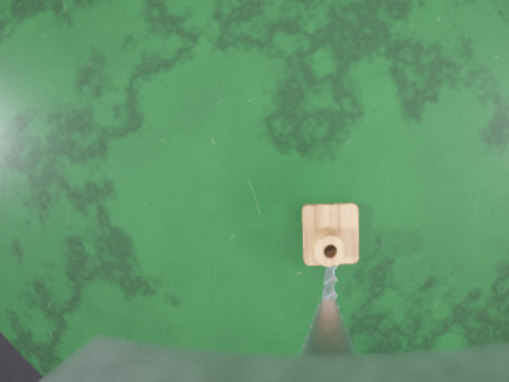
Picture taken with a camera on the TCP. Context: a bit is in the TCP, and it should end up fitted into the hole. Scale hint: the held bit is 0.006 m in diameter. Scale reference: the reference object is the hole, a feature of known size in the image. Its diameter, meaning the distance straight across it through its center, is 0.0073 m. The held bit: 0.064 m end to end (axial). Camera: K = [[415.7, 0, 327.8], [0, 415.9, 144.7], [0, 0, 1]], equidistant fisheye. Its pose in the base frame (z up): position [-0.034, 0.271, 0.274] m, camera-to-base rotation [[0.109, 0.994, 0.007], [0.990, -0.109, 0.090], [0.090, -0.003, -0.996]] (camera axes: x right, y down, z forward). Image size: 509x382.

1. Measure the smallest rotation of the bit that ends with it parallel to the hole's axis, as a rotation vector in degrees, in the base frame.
[-7, -5, 0]

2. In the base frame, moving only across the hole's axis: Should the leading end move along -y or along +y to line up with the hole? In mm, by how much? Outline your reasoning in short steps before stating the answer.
Move right ≈ 2.5 mm, along [-0.22, 0.97, 0.00]
Move to the far side ≈ 1.2 mm, along [0.97, 0.22, 0.00]
y: 2.5 × 0.97 + 1.2 × 0.22 = 2.7 mm
Answer: 2.7 mm +y

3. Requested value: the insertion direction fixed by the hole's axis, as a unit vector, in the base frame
[0.00, 0.00, -1.00]

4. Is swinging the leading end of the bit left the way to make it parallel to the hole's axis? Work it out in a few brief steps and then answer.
Leading end at [331, 268]
20 mm back along its center line: [330, 287]
If it were straight, that would be at [336, 283]
The difference has a component of 7.2 px left
At about 2.49 px/mm, that's 7.2 / 2.49 = 2.9 mm
Its tail end leans asin(2.9 / 20) = 8° that way, so its leading end points right
Answer: yes

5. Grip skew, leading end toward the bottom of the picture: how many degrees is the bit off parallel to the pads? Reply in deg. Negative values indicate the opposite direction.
-6

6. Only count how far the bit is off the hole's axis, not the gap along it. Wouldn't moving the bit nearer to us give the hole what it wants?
No

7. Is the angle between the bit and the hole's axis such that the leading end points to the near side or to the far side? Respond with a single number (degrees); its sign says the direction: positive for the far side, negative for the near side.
-4

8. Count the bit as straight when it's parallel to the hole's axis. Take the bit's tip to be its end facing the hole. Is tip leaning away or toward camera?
toward

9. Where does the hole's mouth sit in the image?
[330, 251]

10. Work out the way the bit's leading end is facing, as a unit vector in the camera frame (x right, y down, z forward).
[0.03, -0.10, 0.99]

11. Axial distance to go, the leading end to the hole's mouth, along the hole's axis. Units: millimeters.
31.6 mm

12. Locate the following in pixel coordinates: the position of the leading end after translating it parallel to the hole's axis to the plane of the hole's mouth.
[325, 251]

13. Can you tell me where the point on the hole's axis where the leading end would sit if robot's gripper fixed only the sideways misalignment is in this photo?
[337, 269]
